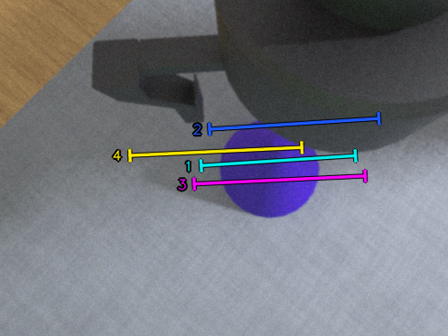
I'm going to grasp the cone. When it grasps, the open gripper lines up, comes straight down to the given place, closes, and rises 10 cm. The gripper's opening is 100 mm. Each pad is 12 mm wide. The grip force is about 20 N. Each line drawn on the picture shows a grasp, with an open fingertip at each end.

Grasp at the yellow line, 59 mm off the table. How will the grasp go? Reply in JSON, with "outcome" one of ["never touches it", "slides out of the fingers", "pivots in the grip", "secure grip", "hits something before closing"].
{"outcome": "secure grip"}
